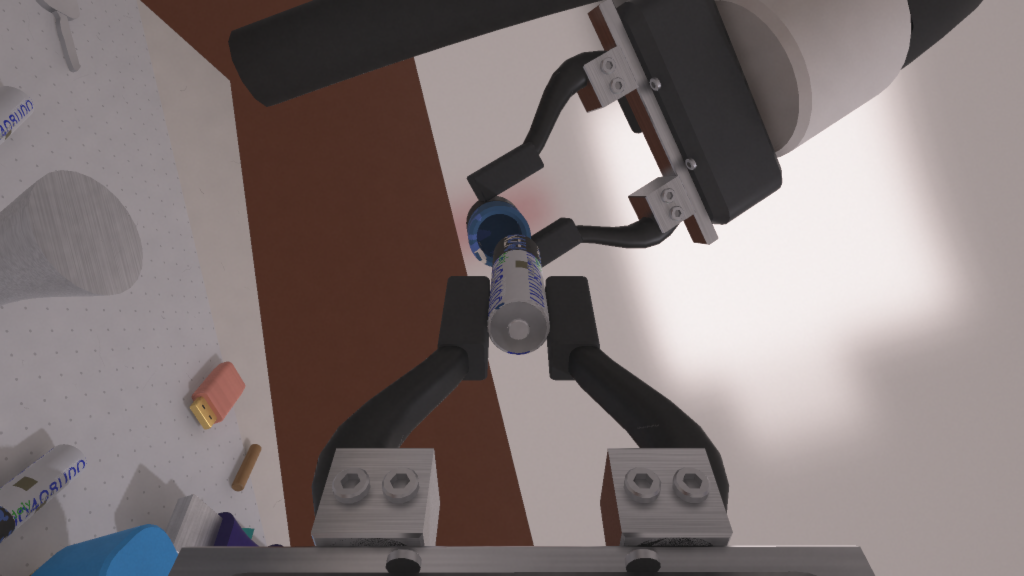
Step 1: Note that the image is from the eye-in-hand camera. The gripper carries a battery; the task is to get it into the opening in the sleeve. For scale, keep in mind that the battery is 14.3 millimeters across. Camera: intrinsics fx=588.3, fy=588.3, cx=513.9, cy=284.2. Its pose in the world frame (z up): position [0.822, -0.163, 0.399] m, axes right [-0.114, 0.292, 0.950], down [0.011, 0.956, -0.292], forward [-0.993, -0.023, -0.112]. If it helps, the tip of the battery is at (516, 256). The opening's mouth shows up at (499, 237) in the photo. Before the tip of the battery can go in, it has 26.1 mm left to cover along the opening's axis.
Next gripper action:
Tilt the battery's rear end 5° right and 7° up in the image, pivoting on its tip. Move the battery 3 mm left and 1 mm up in the image. Then guide it straight in.
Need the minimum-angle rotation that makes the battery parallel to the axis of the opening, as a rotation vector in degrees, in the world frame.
[3, -7, -5]
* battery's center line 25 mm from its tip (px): (517, 286)
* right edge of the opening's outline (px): (522, 236)
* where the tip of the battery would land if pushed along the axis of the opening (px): (508, 240)
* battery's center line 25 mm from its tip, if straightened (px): (526, 275)
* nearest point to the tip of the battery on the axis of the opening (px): (506, 252)
